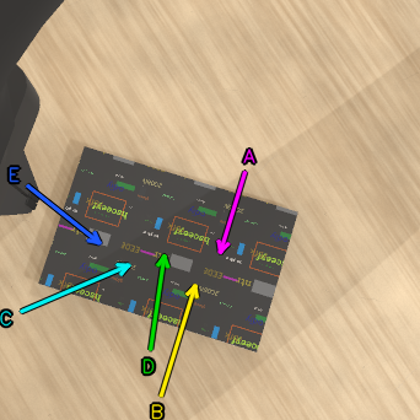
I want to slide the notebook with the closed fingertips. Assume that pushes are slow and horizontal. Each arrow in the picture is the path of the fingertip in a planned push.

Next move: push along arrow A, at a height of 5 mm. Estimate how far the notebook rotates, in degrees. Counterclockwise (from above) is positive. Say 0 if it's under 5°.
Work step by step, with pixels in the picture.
The push goes from (244, 172) to (220, 251).
In the picture, it goes mostly down.
The center of mass is at (169, 248).
The push's line passes right of the center of mass.
Pushing down, right of the center of mass, turns it clockwise.
Answer: -22
